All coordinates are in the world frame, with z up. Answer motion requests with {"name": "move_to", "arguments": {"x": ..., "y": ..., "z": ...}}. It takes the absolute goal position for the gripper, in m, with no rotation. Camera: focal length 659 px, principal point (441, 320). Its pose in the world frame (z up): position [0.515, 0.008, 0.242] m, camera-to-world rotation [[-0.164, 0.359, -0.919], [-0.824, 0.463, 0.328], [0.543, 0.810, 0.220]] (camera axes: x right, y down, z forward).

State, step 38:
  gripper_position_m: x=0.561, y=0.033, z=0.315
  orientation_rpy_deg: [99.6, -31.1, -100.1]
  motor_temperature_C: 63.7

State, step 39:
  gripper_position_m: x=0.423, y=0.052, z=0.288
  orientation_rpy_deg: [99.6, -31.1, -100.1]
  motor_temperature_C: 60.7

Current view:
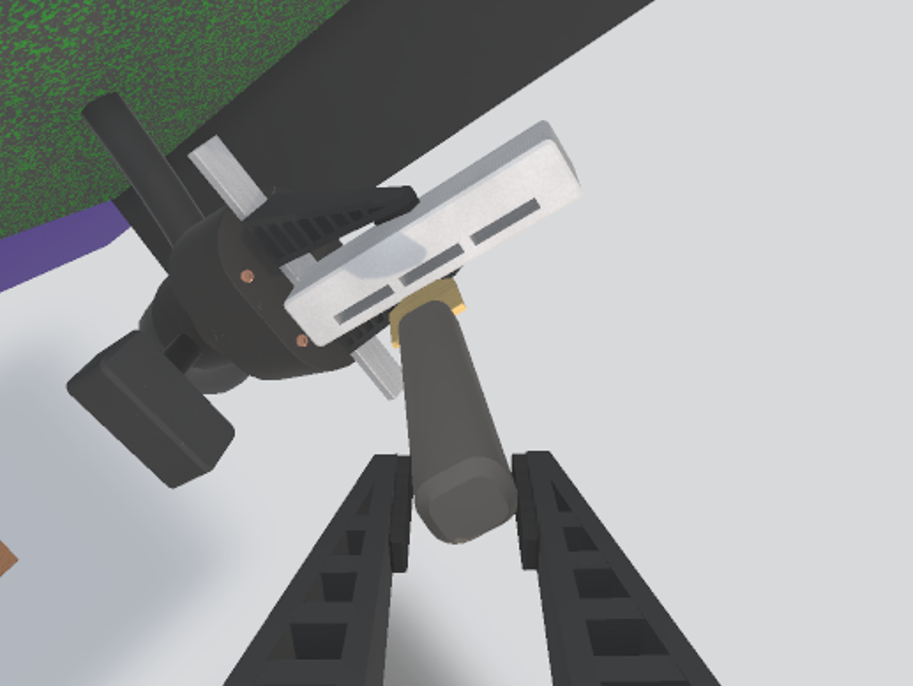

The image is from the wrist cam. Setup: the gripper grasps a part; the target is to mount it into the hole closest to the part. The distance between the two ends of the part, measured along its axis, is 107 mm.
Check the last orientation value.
[99.6, -31.1, -100.1]

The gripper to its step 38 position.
{"name": "move_to", "arguments": {"x": 0.561, "y": 0.033, "z": 0.315}}
